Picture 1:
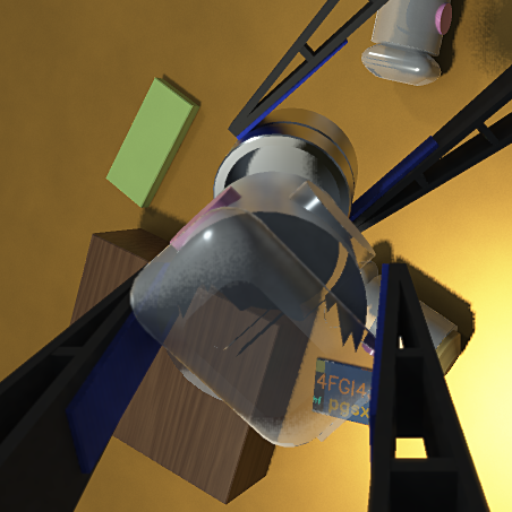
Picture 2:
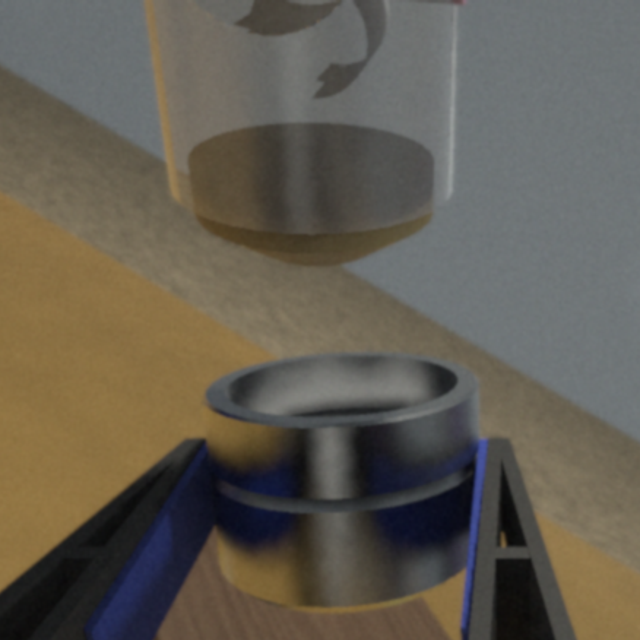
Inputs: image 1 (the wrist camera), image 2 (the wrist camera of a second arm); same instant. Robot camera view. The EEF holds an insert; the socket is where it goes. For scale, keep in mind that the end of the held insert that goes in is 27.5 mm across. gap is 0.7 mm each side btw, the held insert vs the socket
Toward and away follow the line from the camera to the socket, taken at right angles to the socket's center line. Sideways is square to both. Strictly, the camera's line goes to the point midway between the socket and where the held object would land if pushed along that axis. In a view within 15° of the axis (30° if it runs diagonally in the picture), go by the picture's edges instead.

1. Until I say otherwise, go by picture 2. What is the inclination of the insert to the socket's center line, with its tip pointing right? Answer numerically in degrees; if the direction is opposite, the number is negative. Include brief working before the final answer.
Tip at (319, 243)
20 mm back along its center line: (309, 73)
If it were straight, that would be at (307, 68)
The difference has a component of 2.0 px right
At about 9.14 px/mm, that's 2.0 / 9.14 = 0.2 mm
Its rear end leans asin(0.2 / 20) = 1° that way, so its tip points left
=> -1
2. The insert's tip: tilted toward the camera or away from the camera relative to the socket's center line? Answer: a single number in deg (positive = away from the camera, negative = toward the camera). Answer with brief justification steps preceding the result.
If it were straight, the insert would be seen about 83° from end-on
It's seen about 67° from end-on
Its rear end leans 83 - 67 = 16° toward the camera, so its tip points away from the camera
=> 16
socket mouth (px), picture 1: (282, 200)
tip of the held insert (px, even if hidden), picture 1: (275, 236)
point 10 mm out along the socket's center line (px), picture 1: (274, 217)
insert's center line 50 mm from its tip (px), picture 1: (265, 309)
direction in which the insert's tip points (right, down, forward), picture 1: [-0.15, -0.19, 0.97]
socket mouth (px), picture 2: (344, 382)
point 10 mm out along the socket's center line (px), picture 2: (339, 304)
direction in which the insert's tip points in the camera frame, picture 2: [-0.07, 0.85, 0.53]
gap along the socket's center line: 17.6 mm
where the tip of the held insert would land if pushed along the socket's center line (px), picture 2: (328, 383)
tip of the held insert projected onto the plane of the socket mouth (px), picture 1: (288, 204)
